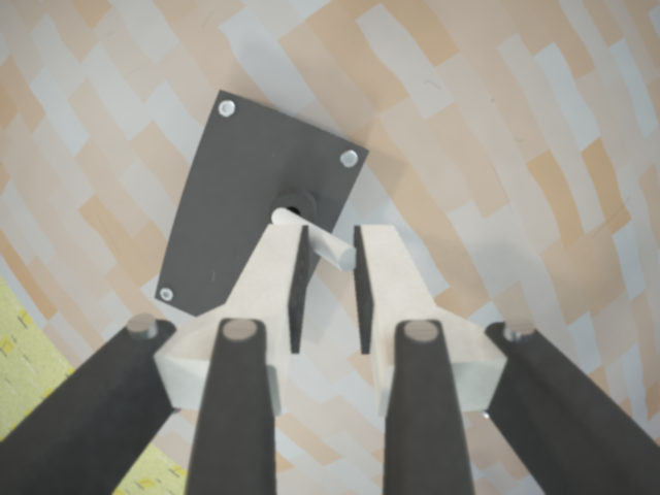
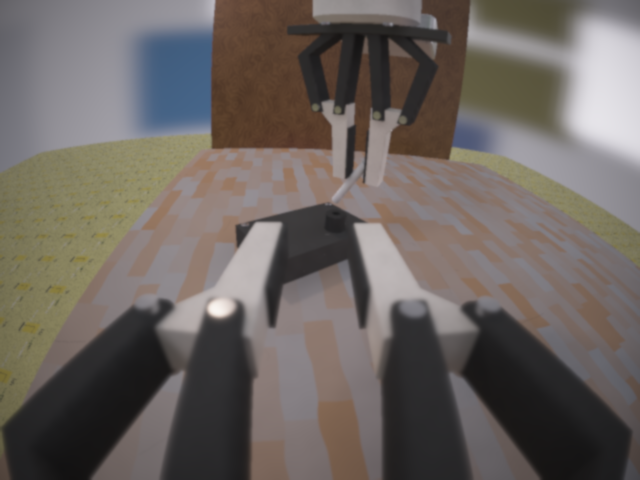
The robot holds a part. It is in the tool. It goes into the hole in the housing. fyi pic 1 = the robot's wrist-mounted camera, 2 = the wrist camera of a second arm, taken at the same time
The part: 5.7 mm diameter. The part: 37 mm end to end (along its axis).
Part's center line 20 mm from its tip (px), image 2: (351, 181)

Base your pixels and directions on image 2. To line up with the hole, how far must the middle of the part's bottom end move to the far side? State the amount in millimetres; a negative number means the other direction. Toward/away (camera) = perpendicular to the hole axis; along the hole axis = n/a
-2.4

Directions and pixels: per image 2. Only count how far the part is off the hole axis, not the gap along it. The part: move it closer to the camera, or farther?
Closer
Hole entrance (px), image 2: (336, 213)

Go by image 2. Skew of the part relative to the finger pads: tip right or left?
Left
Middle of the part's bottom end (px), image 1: (280, 217)

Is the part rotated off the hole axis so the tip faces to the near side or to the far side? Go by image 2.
Far side

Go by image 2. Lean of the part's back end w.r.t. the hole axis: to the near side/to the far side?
Near side
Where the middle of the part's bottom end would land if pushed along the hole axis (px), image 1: (284, 210)
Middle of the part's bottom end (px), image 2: (335, 200)
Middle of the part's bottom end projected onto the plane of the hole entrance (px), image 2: (334, 211)

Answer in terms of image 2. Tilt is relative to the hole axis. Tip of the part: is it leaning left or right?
Left.
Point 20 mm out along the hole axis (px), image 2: (339, 186)
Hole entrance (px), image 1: (291, 215)
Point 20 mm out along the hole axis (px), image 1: (284, 232)

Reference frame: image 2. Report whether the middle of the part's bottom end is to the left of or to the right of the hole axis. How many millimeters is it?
1.6 mm left

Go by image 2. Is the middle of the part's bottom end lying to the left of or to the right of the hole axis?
Left

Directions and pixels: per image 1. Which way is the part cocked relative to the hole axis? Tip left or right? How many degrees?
32° left

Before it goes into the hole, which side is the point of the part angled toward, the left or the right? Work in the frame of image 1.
It's angled toward the left.

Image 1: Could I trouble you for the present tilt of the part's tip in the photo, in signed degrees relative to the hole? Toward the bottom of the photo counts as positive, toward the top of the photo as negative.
-4°
